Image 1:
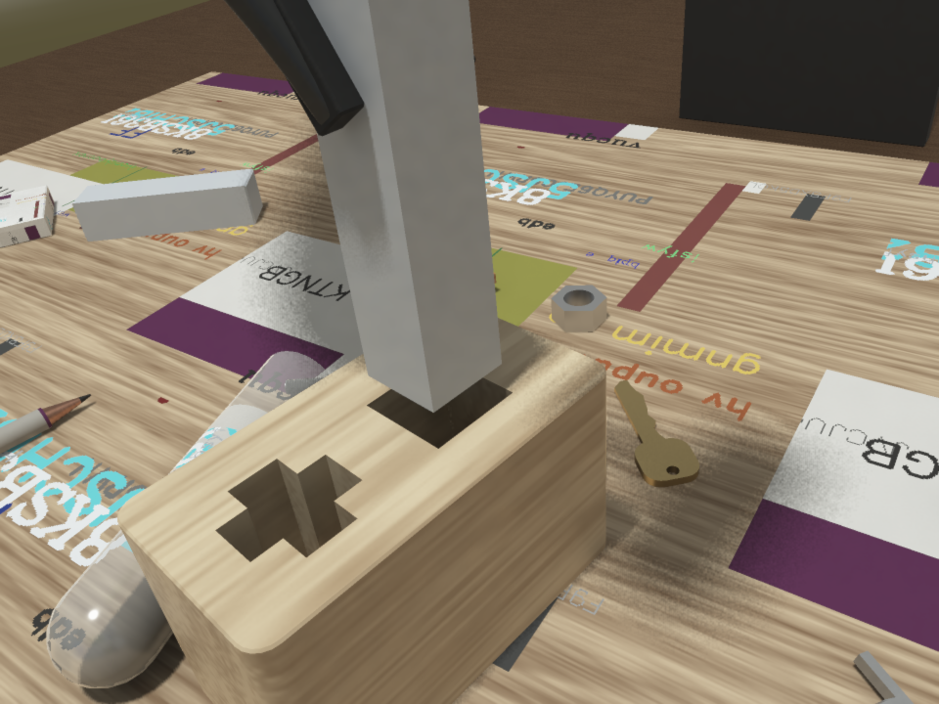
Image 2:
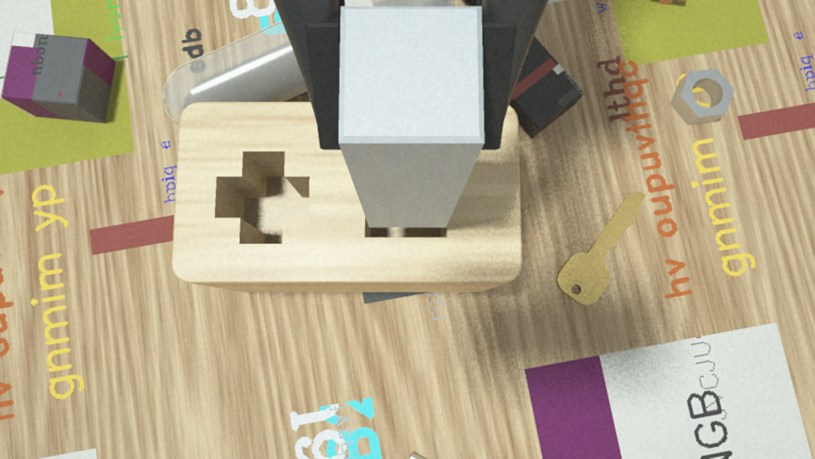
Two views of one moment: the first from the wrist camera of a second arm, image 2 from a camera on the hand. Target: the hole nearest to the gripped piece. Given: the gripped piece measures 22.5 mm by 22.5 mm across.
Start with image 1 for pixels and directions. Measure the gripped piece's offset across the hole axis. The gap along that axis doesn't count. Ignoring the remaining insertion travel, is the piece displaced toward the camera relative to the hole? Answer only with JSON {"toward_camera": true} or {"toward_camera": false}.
{"toward_camera": false}
